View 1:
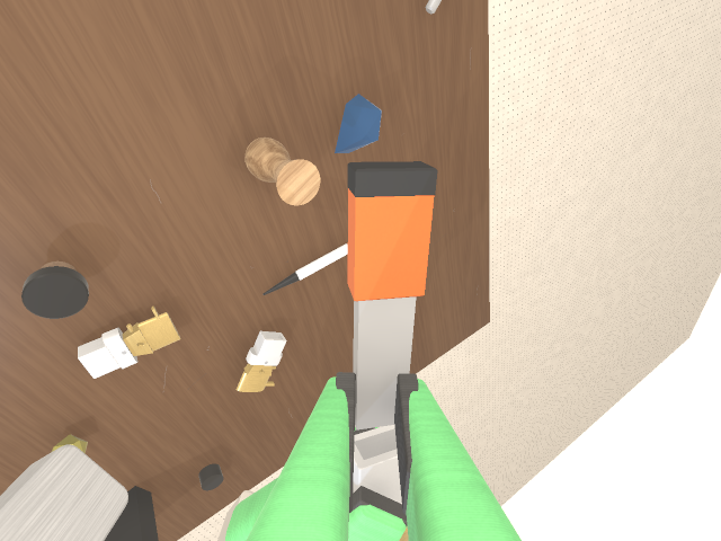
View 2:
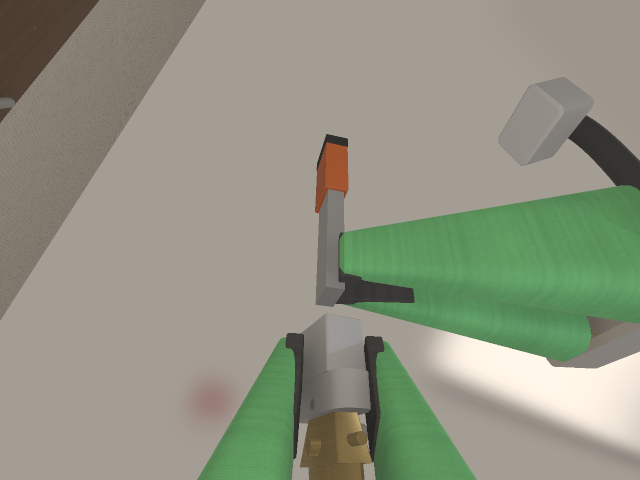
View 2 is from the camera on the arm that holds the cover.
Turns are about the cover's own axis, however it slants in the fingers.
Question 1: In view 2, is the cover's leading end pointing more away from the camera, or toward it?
Away
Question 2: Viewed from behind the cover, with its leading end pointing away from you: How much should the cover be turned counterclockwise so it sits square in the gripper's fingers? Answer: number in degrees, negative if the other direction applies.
25
